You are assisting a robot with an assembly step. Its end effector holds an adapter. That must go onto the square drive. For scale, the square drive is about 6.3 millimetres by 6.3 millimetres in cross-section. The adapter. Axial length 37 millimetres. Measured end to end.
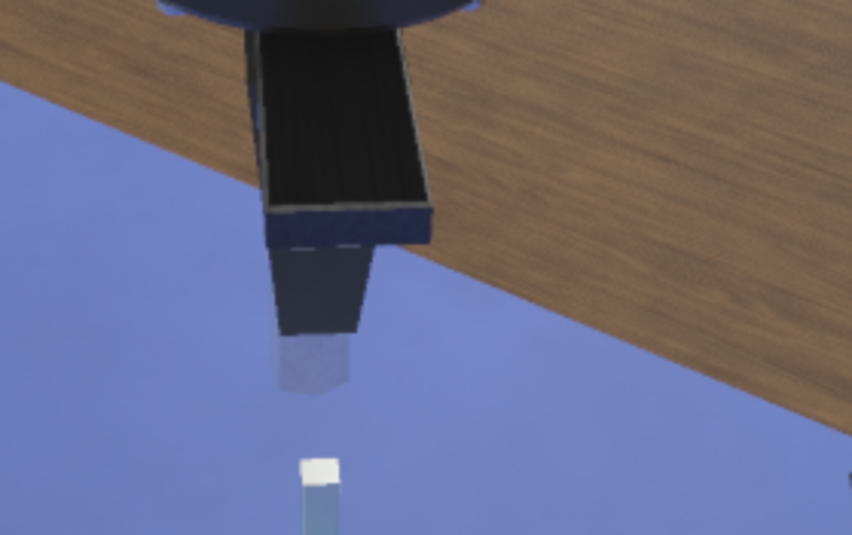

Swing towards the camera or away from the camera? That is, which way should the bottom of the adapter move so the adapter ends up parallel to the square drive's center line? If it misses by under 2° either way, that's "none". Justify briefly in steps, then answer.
Bottom at (309, 376)
10 mm back along its center line: (309, 322)
If it were straight, that would be at (309, 327)
The difference has a component of 4.9 px away from the camera
At about 3.72 px/mm, that's 4.9 / 3.72 = 1.3 mm
Its rear end leans asin(1.3 / 10) = 7° that way, so its bottom points towards the camera
Answer: away

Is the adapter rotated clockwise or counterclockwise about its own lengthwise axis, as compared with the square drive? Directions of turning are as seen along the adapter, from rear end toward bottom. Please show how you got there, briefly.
Across its bottom, its midline runs from (273, 371) to (346, 381)
Matched to the square drive, that would run from (271, 378) to (348, 375)
So it's rolled about 20° clockwise
Answer: clockwise
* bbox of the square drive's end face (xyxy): [300, 458, 340, 485]
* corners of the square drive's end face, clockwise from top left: (300, 459), (337, 458), (340, 483), (302, 485)
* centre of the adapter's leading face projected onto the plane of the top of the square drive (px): (309, 470)
